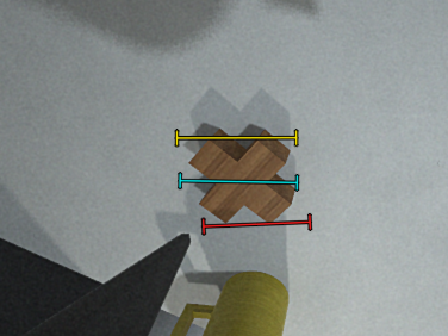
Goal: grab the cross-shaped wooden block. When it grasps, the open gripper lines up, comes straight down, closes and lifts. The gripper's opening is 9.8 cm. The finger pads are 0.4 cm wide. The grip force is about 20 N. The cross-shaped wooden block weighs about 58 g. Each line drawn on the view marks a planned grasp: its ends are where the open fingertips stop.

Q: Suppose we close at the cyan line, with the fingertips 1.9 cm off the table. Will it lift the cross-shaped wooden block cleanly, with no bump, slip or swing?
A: Yes.
